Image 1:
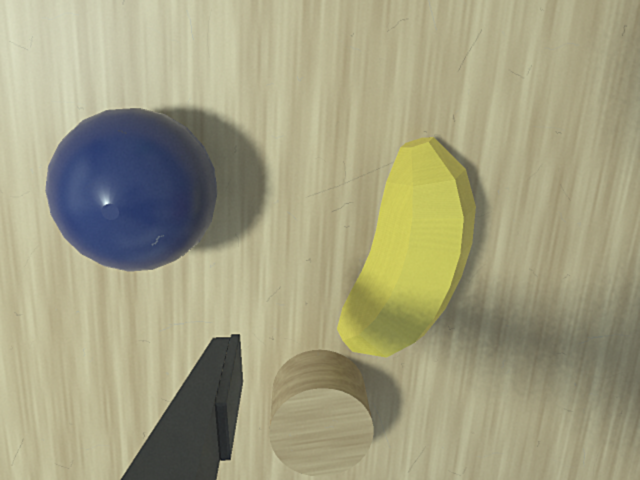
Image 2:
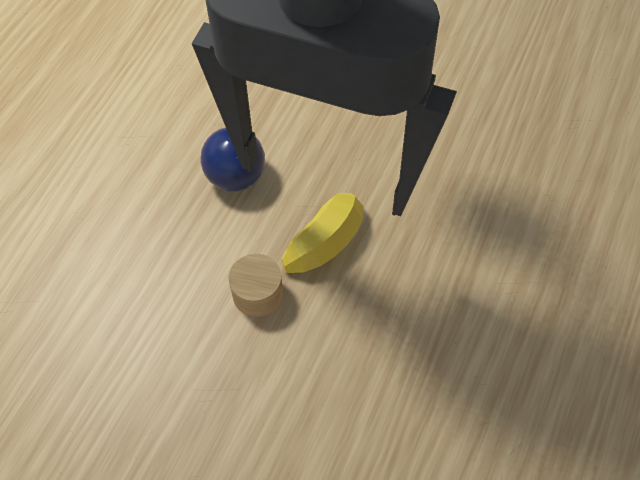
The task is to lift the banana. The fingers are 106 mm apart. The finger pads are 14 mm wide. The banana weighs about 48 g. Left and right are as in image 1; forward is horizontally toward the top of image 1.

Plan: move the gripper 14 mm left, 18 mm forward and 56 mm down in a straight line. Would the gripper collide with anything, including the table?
Yes
